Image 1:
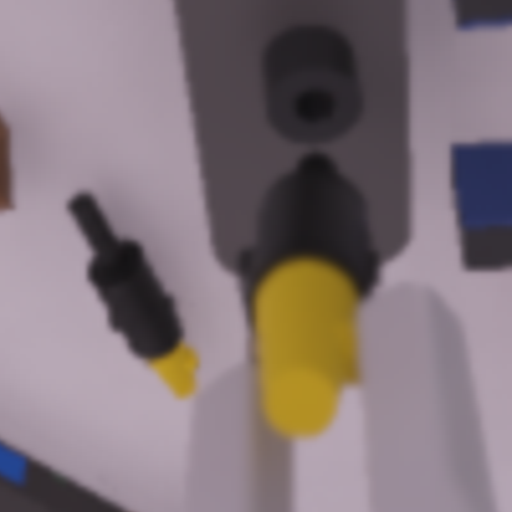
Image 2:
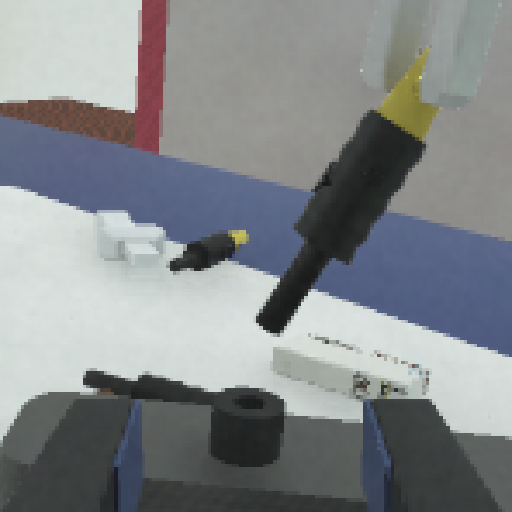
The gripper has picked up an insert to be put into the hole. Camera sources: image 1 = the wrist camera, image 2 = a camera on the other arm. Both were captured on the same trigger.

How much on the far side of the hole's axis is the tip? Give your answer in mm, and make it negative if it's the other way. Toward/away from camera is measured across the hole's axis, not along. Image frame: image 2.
1.0

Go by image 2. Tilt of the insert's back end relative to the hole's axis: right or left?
Right

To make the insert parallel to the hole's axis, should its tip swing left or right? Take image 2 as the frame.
Right

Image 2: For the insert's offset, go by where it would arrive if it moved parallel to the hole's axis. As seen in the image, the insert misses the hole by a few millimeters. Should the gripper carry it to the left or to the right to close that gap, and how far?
To the left, 1.5 mm

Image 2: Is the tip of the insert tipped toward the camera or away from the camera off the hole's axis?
Toward
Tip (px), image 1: (316, 172)
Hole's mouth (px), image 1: (314, 107)
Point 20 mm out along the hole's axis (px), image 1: (333, 228)
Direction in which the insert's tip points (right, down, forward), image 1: [0.07, -0.11, 0.99]
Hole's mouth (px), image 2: (249, 402)
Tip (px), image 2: (267, 327)
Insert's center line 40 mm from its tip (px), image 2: (410, 108)
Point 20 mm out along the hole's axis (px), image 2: (262, 286)
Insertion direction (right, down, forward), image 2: [-0.10, 0.92, 0.38]
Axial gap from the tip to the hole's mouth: 12.9 mm
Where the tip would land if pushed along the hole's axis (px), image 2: (259, 400)
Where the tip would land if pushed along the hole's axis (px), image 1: (306, 98)

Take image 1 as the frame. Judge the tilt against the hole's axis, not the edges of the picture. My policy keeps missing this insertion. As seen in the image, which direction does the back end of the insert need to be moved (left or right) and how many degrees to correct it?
Right, 4 degrees

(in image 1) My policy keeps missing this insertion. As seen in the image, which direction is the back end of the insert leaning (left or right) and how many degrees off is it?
Left, 4 degrees
